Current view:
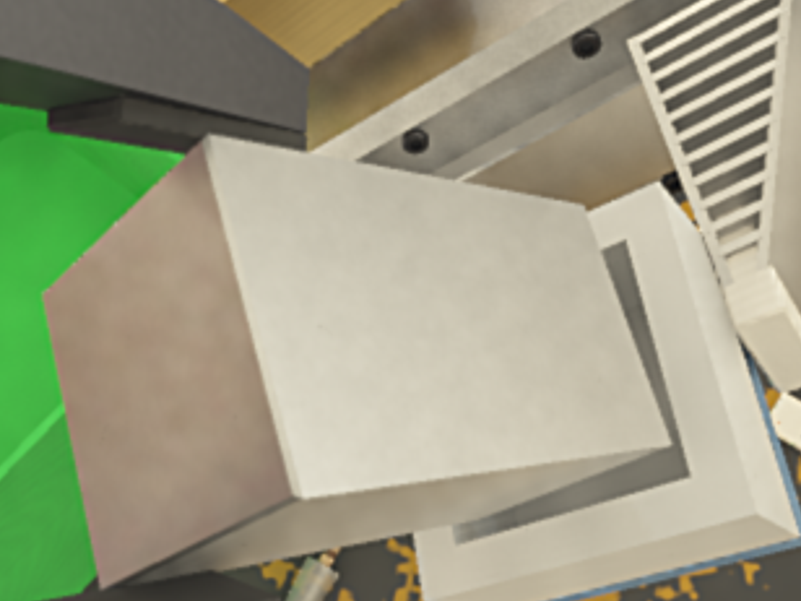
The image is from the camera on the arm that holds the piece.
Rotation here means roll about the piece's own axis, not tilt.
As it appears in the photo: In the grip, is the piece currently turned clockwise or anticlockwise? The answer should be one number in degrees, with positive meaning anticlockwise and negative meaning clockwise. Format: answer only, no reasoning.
+28

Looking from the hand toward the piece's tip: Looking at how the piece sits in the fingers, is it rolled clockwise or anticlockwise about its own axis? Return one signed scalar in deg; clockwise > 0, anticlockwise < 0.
-28

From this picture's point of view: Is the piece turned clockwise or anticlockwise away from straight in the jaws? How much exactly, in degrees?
Anticlockwise, 28°

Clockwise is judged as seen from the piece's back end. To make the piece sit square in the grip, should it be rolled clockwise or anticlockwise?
Clockwise
